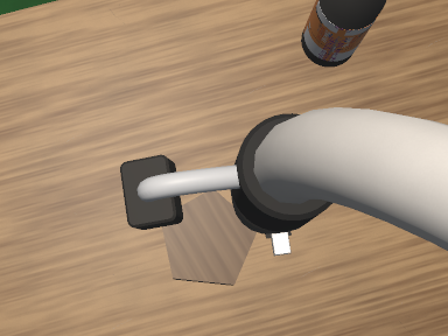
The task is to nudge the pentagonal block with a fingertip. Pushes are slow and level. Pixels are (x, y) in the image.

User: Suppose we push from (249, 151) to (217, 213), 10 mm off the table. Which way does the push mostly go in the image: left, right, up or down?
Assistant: down

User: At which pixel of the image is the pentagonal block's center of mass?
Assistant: (207, 240)

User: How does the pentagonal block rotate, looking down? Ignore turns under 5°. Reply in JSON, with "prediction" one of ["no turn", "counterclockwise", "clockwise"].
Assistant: {"prediction": "no turn"}
